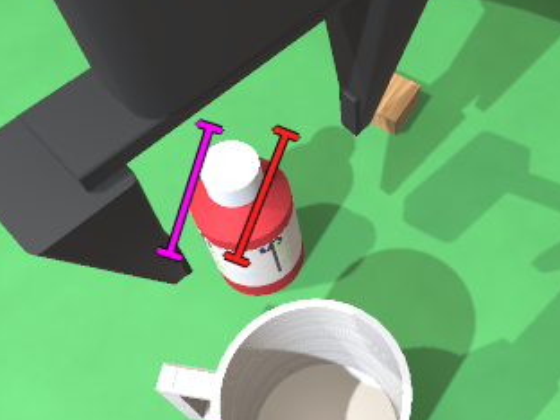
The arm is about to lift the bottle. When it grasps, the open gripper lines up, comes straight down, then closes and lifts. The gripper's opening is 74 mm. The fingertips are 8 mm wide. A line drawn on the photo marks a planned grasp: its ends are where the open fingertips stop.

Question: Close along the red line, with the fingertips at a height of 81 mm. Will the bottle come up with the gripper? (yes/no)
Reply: no
